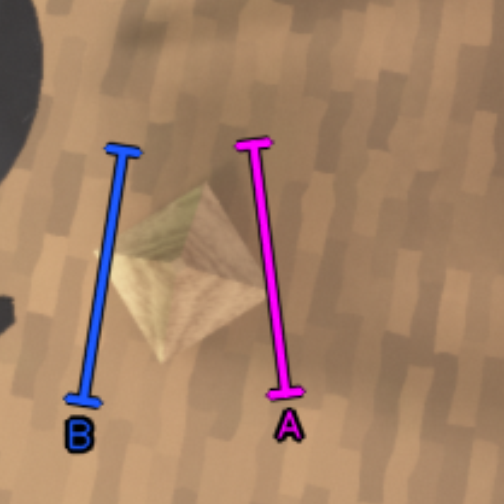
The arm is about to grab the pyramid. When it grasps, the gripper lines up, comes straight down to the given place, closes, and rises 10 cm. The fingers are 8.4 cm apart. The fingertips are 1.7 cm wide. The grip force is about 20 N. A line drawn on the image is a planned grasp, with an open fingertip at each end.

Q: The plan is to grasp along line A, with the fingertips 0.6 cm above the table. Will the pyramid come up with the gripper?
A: No
